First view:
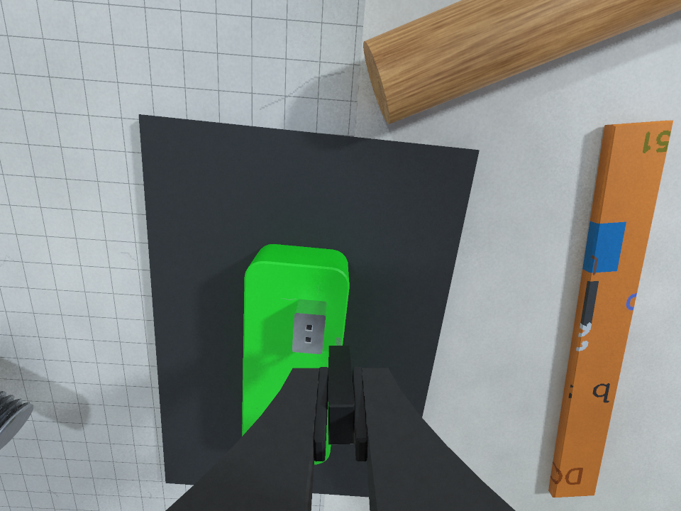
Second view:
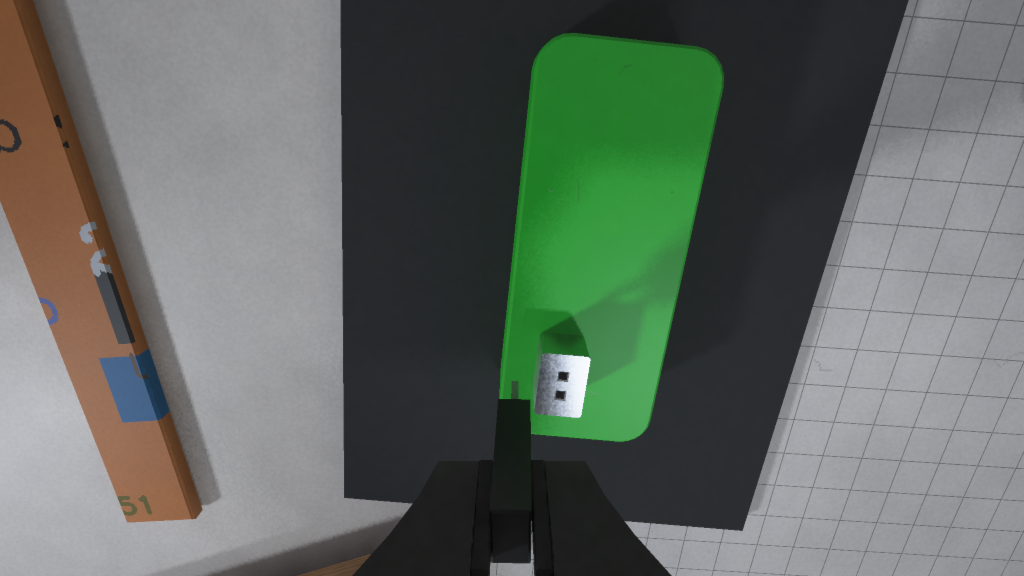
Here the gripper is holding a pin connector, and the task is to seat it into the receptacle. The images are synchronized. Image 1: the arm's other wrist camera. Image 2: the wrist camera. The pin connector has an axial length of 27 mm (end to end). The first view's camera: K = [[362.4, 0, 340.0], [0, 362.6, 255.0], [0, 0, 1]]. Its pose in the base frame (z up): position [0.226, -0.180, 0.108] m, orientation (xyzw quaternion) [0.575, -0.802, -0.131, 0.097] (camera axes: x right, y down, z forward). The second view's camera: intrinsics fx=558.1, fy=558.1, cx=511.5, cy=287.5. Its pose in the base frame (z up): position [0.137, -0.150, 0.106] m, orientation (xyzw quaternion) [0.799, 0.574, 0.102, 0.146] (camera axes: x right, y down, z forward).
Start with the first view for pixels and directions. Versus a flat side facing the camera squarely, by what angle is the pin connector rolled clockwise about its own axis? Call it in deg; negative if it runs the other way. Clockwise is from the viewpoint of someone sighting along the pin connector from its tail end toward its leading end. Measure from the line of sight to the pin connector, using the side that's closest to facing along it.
1.8
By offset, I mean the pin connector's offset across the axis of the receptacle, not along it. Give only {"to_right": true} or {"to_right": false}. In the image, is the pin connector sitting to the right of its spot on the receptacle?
{"to_right": true}
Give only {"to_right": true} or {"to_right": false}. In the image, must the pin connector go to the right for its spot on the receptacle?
{"to_right": false}
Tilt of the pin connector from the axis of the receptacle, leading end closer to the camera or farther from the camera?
farther
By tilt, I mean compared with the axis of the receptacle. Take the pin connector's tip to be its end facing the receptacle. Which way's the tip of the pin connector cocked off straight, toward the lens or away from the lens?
Away
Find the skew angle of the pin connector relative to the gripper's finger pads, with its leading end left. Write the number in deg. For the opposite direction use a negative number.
1.4
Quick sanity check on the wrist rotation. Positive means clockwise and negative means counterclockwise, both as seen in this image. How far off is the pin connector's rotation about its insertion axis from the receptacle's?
-5.7°
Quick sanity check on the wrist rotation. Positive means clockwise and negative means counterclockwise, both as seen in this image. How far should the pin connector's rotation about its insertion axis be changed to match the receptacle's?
5.7°
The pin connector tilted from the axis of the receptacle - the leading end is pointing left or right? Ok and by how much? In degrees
0.8 degrees left
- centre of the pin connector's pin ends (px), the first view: (338, 346)
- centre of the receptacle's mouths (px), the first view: (308, 334)
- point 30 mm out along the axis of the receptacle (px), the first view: (294, 425)
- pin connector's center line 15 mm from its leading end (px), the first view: (339, 383)
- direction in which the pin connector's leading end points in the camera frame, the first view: [-0.02, -0.26, 0.97]
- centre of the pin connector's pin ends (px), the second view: (515, 393)
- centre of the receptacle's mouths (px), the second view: (561, 386)
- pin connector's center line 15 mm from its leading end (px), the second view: (513, 461)
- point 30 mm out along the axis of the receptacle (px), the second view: (583, 526)
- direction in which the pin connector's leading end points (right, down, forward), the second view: [0.02, -0.41, 0.91]
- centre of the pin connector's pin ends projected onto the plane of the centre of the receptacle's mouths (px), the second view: (515, 380)
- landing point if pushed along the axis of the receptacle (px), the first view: (338, 337)
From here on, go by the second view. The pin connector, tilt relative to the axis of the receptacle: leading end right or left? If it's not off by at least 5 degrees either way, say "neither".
neither
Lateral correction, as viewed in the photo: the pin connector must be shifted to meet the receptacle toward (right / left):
Right
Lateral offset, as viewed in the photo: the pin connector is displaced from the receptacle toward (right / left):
Left
